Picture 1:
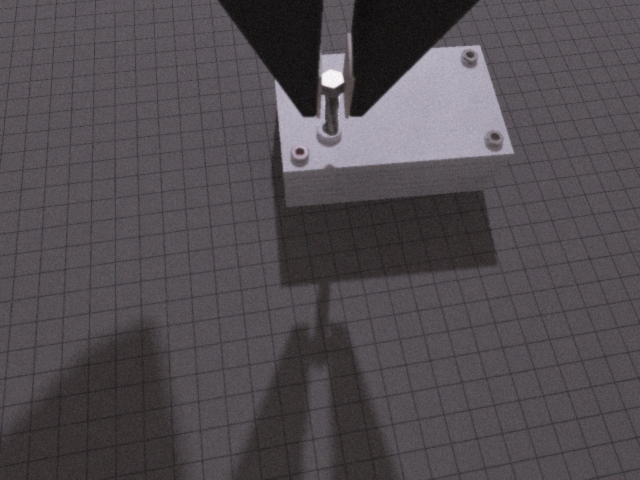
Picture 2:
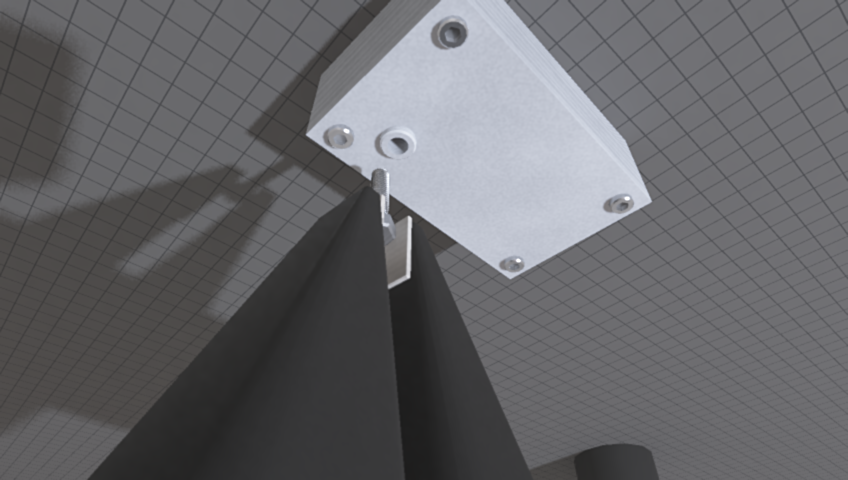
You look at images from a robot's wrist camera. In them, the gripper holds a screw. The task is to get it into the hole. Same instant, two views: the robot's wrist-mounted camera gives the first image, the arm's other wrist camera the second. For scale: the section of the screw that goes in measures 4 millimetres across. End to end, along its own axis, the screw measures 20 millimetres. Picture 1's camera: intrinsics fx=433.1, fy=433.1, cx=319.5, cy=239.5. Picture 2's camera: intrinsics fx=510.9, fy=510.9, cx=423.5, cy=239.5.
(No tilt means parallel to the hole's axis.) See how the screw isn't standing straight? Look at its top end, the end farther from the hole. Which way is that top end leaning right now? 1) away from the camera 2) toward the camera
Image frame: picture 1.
1
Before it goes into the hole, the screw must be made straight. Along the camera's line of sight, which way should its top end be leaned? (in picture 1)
Toward the camera
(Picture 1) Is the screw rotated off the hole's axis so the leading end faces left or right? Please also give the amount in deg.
Right, 4°
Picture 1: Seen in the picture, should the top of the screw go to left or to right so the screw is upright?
right
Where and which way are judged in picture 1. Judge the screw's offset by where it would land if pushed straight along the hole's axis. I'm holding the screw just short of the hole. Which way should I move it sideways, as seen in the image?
Left.
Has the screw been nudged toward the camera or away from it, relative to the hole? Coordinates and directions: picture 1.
Toward it
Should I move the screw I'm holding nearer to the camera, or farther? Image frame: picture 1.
I should move it farther.
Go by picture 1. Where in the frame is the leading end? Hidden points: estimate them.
[331, 131]
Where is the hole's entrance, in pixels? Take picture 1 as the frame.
[329, 127]
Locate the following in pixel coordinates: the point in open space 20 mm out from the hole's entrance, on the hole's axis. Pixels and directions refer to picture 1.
[333, 83]
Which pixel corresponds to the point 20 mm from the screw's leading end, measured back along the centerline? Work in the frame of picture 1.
[331, 78]
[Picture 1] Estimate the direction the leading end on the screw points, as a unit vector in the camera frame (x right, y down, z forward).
[0.03, 0.44, 0.90]
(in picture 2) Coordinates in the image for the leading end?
[380, 174]
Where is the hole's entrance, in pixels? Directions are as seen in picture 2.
[398, 146]
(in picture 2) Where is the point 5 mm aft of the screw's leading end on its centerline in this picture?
[379, 188]
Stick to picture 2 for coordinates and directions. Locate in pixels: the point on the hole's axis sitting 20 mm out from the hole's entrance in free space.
[394, 209]
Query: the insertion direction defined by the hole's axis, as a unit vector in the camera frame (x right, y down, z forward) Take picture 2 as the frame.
[0.00, -0.74, 0.67]
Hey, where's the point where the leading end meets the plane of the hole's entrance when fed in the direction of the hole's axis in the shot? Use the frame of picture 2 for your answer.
[382, 158]
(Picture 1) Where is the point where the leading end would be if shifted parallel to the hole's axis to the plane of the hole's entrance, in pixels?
[330, 141]
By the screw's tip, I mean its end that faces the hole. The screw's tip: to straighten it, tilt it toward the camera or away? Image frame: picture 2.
Toward, by 6°.
